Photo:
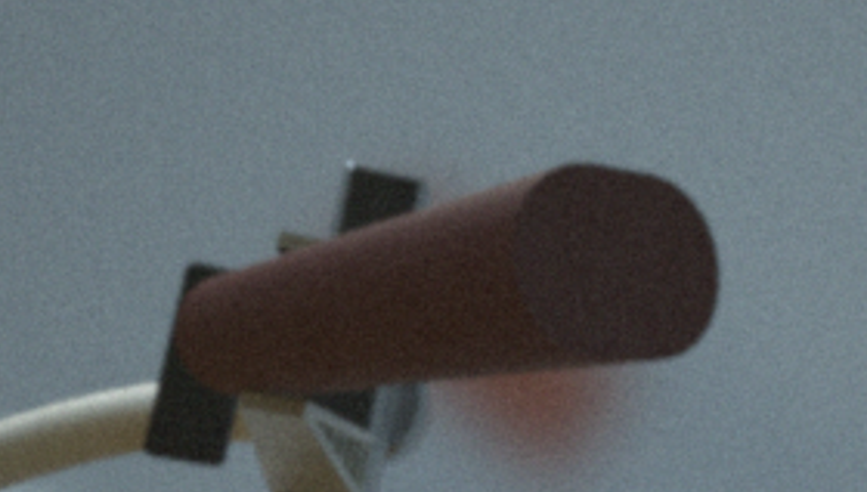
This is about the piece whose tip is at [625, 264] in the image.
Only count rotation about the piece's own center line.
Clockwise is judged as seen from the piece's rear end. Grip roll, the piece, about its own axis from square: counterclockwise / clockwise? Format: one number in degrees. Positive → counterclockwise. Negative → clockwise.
-13
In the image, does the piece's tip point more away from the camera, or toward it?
Toward
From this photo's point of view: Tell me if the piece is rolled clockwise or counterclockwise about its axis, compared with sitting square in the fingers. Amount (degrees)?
Counterclockwise, 13°
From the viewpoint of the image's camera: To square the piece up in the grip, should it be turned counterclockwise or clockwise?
Clockwise
